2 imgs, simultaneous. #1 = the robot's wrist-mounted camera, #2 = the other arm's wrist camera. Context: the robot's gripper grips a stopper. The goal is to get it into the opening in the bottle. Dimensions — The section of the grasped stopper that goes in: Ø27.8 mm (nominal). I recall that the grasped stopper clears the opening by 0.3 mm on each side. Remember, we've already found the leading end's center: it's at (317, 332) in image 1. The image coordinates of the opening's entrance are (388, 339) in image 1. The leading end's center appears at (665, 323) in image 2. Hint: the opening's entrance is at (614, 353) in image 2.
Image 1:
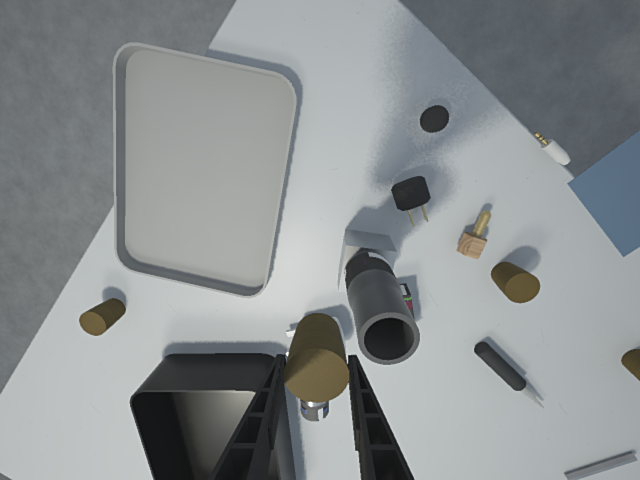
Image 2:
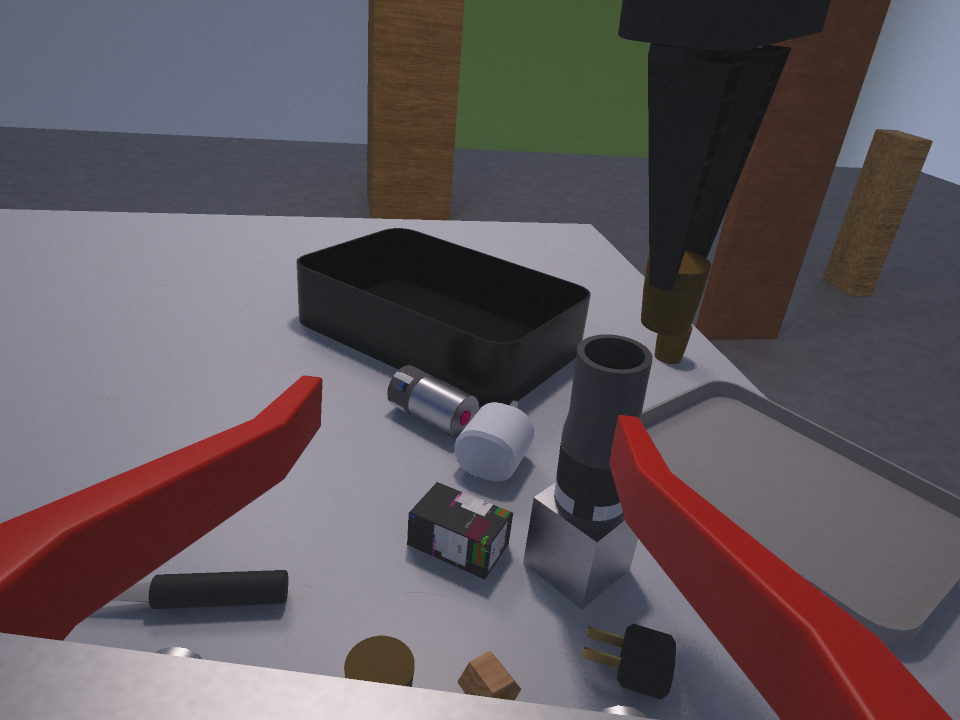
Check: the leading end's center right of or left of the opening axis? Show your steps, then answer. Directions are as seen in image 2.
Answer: Leading end at (665, 323), opening at (614, 353)
Gap along the axis ≈ 1.9 mm
Pushed straight in, it lands at (664, 326)
Its miss has a component of 44.2 px right
Scale that way ≈ 2.11 px/mm
Offset = 44.2 / 2.11 = 20.9 mm
Answer: right
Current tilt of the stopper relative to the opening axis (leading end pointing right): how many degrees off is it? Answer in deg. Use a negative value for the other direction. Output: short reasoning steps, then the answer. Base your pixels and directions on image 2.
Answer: Leading end at (665, 323)
10 mm back along its center line: (669, 305)
If it were straight, that would be at (668, 305)
The difference has a component of 0.3 px right
At about 2.09 px/mm, that's 0.3 / 2.09 = 0.1 mm
Its back end leans asin(0.1 / 10) = 1° that way, so its leading end points left
Answer: -1
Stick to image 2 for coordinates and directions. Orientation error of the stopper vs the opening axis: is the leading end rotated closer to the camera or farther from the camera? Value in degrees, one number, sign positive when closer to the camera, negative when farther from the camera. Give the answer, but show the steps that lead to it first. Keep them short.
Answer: If it were straight, the stopper would be seen about 63° from end-on
It's seen about 62° from end-on
Its back end leans 63 - 62 = 1° closer to the camera, so its leading end points farther from the camera
Answer: -1
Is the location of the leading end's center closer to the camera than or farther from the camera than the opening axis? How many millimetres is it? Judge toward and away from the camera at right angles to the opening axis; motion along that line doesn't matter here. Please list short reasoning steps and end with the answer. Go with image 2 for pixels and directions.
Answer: Image 2: leading end at (665, 323), opening at (614, 353)
Image 1: leading end at (317, 332), opening at (388, 339)
Let g be the gap along the axis, d the offset away from image 2's camera, and s the offset to the right in image 2
s ≈ 20.9 mm
In image 2 it looks 18.7 mm out along the axis: 0.86 g + 0.5 d - 0.02 s = 18.7
In image 1 it looks -36.0 mm across the axis (right is positive): -1.0 d - 0.07 s = -36.0
Solving: g = 2.2 mm, d = 34.5 mm
Answer: 34.5 mm farther
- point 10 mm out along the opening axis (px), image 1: (392, 351)
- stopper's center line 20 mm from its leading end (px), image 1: (317, 355)
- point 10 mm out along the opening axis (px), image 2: (617, 334)
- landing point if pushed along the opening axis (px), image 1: (317, 330)
